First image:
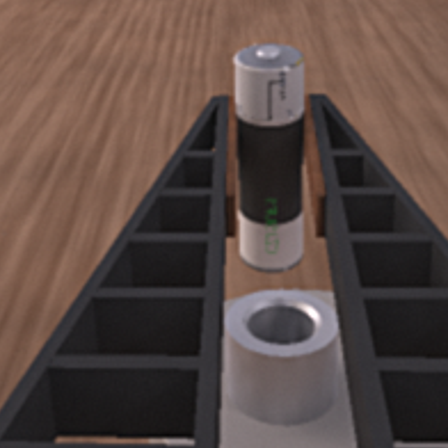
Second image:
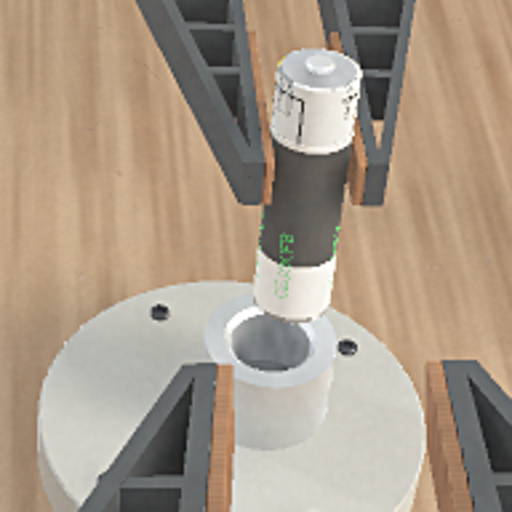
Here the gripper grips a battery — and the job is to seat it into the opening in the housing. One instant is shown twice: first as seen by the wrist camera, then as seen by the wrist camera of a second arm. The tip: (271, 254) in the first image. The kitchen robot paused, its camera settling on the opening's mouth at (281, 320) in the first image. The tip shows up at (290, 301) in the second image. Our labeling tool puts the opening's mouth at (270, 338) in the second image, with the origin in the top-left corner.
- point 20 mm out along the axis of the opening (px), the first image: (281, 243)
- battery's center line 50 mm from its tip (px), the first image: (269, 55)
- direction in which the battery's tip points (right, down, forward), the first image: [0.05, 0.91, 0.41]
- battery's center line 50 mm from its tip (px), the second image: (319, 68)
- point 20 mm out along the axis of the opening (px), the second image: (280, 263)
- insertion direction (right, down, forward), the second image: [-0.05, 0.72, 0.70]
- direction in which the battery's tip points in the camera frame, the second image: [-0.05, 0.79, 0.61]
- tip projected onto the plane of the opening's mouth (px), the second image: (283, 355)
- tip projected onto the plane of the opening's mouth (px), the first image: (271, 309)
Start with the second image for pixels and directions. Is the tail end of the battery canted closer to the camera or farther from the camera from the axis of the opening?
farther
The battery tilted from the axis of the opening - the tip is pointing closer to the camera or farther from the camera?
closer
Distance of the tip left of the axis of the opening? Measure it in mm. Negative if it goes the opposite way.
-2.8
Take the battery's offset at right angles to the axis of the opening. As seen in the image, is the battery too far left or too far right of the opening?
Too far right
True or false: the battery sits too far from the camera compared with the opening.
False
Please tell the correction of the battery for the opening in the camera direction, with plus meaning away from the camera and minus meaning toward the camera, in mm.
+4.0 mm
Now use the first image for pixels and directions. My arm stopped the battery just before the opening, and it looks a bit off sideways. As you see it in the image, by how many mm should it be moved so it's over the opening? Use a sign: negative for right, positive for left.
-2.2 mm
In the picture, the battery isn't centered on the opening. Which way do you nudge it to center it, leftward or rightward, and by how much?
Rightward, 2.2 mm
